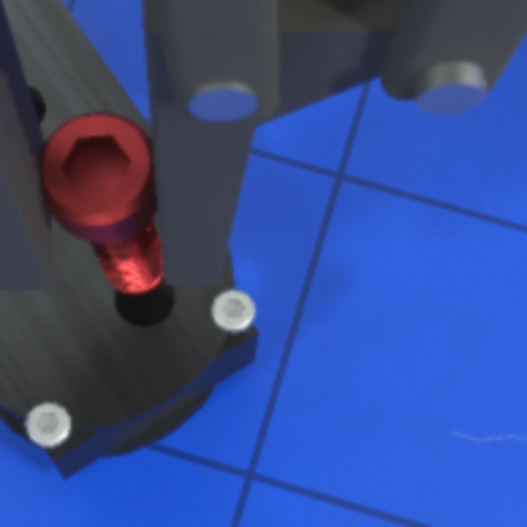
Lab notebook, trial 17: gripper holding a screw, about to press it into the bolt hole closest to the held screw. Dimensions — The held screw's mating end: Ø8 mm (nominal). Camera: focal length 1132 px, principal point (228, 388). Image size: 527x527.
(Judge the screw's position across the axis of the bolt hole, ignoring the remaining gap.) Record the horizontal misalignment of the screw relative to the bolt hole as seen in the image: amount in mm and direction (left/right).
1 mm left
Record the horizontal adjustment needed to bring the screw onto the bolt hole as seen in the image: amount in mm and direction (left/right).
1 mm right
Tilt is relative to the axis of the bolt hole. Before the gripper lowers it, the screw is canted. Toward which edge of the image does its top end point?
Left
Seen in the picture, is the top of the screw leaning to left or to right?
left
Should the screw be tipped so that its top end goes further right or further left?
right
